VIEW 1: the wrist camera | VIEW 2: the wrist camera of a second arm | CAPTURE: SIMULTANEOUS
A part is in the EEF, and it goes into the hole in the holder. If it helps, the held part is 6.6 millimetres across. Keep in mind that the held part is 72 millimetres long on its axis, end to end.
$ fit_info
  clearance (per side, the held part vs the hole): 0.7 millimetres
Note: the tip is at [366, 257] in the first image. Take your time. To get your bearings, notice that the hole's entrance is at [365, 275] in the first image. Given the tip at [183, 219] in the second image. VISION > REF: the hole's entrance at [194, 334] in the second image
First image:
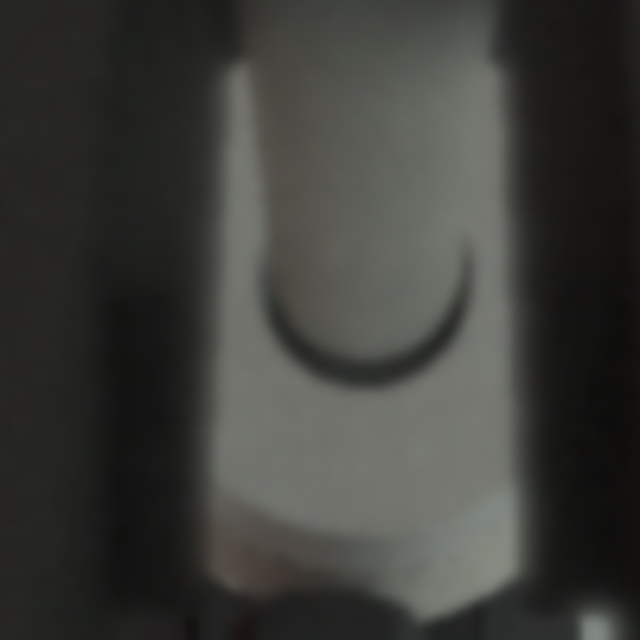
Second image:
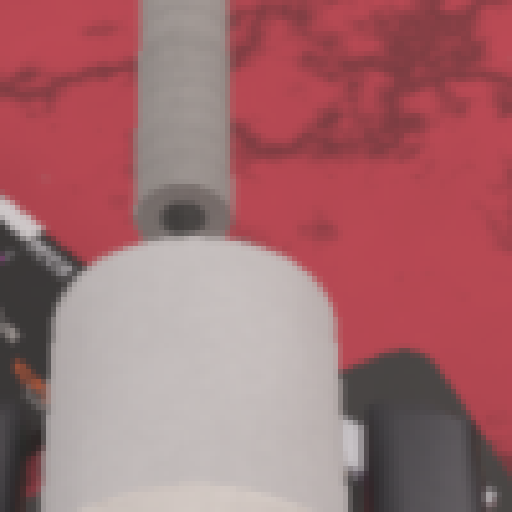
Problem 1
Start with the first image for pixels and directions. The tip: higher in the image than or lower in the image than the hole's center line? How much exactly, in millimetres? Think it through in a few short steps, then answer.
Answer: Tip at [366, 257], hole at [365, 275]
Gap along the axis ≈ 10.2 mm
Pushed straight in, it lands at [365, 296]
Its miss has a component of 21.7 px down in the image
Scale that way ≈ 28.83 px/mm
Offset = 21.7 / 28.83 = 0.8 mm
Answer: Lower, 0.8 mm
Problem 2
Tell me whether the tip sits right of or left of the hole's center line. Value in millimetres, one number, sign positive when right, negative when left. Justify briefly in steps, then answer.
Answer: Tip at [366, 257], hole at [365, 275]
Gap along the axis ≈ 10.2 mm
Pushed straight in, it lands at [365, 296]
Its miss has a component of 0.4 px right
Scale that way ≈ 27.34 px/mm
Offset = 0.4 / 27.34 = 0.0 mm
Answer: 0.0
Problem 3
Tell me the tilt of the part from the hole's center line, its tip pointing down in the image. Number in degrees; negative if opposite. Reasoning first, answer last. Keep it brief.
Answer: Tip at [366, 257]
30 mm back along its center line: [366, 113]
If it were straight, that would be at [367, 113]
The difference has a component of 0.0 px up in the image
At about 35.55 px/mm, that's 0.0 / 35.55 = 0.0 mm
Its back end leans asin(0.0 / 30) = 0° that way
Answer: 0
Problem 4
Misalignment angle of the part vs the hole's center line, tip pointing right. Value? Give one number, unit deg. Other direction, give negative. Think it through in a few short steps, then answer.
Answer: Tip at [366, 257]
30 mm back along its center line: [366, 113]
If it were straight, that would be at [367, 113]
The difference has a component of 0.9 px left
At about 34.24 px/mm, that's 0.9 / 34.24 = 0.0 mm
Its back end leans asin(0.0 / 30) = 0° that way
Answer: 0
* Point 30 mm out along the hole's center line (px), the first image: [366, 142]
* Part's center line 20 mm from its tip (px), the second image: [184, 28]
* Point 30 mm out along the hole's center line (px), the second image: [194, 29]
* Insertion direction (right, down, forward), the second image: [0.00, 0.76, -0.65]
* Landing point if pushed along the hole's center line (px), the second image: [182, 334]
